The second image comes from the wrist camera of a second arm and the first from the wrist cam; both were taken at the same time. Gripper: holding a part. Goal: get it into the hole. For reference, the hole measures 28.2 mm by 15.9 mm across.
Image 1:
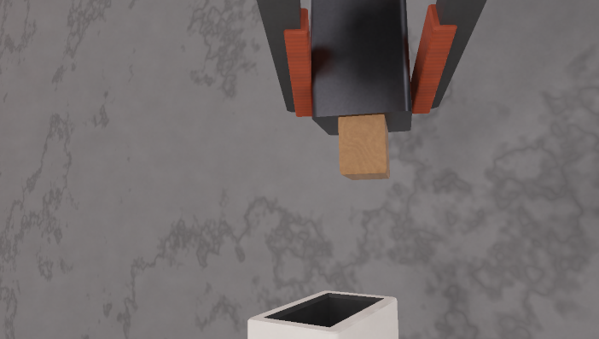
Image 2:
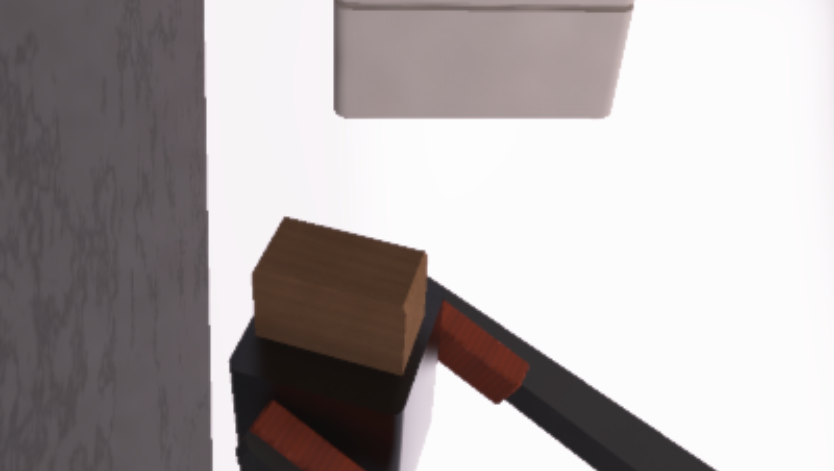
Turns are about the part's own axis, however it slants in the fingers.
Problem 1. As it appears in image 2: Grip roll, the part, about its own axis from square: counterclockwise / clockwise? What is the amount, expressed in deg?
counterclockwise, 10°

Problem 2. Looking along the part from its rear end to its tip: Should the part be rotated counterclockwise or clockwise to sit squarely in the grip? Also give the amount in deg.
counterclockwise, 10°

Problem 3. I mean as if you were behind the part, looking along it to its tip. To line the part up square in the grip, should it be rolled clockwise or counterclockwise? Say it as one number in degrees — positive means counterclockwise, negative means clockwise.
10

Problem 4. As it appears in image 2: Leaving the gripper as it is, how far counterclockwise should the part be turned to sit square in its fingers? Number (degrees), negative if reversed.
-10
